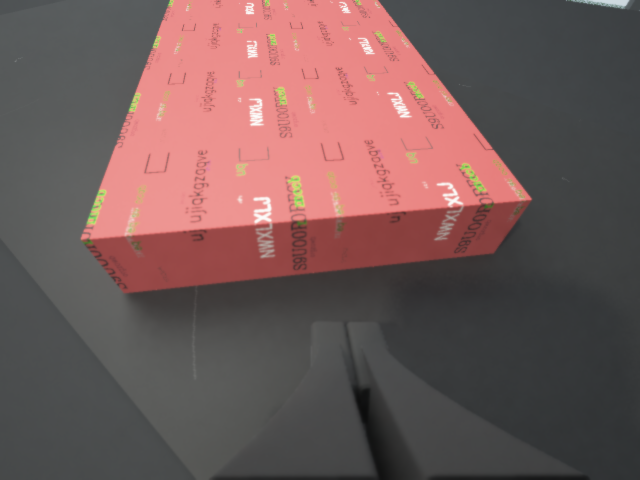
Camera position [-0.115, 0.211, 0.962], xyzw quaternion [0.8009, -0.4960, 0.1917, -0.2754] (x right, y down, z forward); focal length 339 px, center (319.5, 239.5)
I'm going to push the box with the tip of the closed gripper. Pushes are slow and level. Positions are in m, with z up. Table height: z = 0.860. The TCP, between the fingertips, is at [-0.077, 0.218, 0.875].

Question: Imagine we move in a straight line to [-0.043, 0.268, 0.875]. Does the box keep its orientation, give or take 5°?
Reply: No

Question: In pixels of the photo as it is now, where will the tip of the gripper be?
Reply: [256, 198]

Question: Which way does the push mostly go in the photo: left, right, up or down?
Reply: up

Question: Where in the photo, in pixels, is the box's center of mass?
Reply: [292, 96]

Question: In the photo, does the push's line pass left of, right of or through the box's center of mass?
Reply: Left of it
